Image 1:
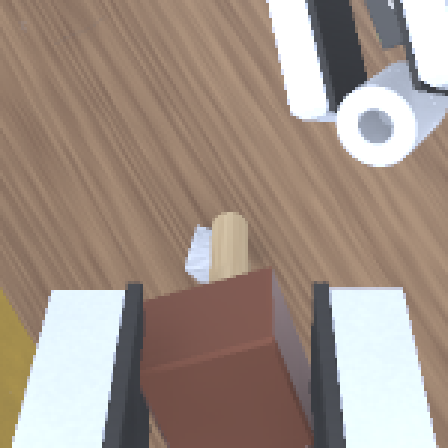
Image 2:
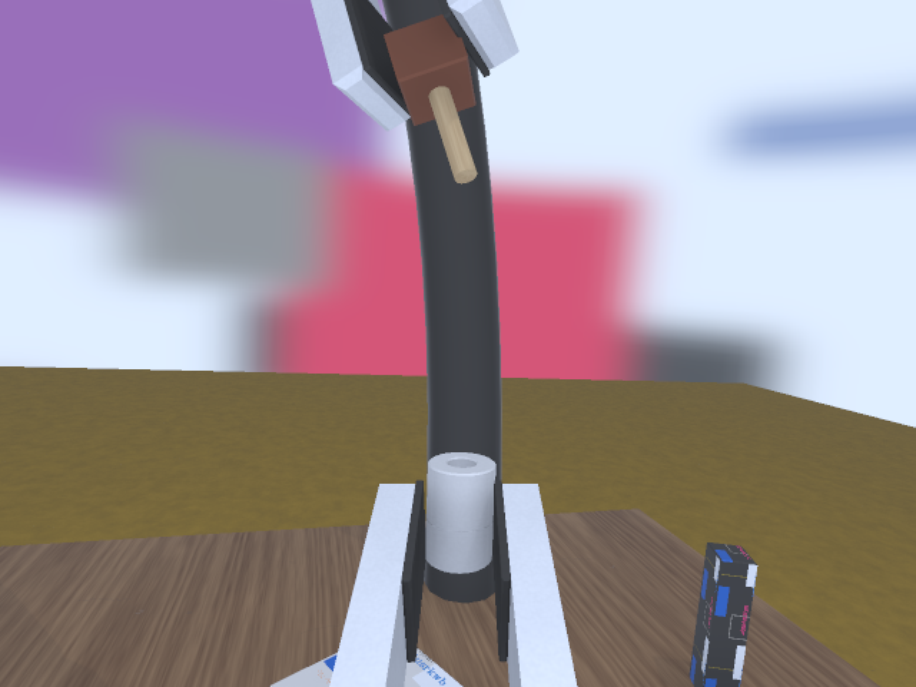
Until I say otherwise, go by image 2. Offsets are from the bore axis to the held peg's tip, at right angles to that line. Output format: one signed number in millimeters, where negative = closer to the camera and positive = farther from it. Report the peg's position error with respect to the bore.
-3

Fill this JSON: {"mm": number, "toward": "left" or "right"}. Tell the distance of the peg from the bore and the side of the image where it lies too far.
{"mm": 2, "toward": "left"}

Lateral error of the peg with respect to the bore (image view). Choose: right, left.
Left

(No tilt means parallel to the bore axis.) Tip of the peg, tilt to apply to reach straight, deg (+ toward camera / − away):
-21°

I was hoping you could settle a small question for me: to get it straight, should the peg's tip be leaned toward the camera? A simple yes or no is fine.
No

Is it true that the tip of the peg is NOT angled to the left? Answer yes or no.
yes

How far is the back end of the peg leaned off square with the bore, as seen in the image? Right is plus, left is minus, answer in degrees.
-18°
